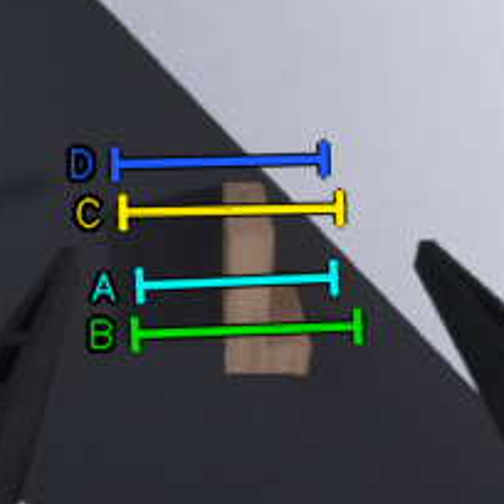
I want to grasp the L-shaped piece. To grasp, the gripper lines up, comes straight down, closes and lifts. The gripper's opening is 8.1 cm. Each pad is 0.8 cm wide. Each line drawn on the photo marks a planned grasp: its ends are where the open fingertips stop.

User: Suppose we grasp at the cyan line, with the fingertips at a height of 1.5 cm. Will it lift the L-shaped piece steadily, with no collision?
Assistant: Yes.
